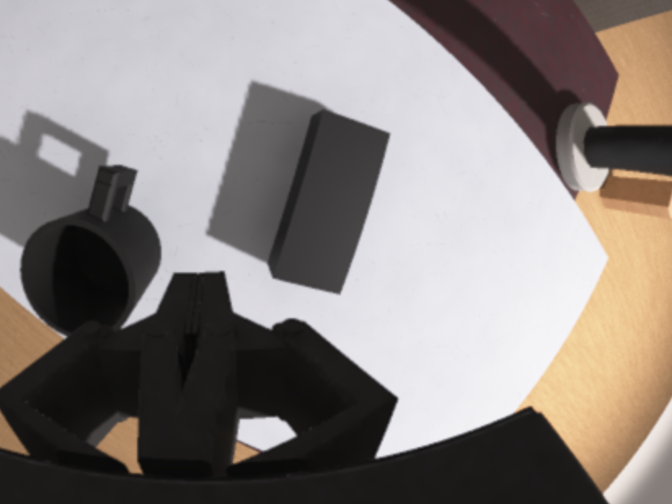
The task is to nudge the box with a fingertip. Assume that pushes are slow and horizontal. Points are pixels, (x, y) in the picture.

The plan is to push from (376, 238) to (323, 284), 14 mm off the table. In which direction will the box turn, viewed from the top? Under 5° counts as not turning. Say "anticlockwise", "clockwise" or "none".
clockwise
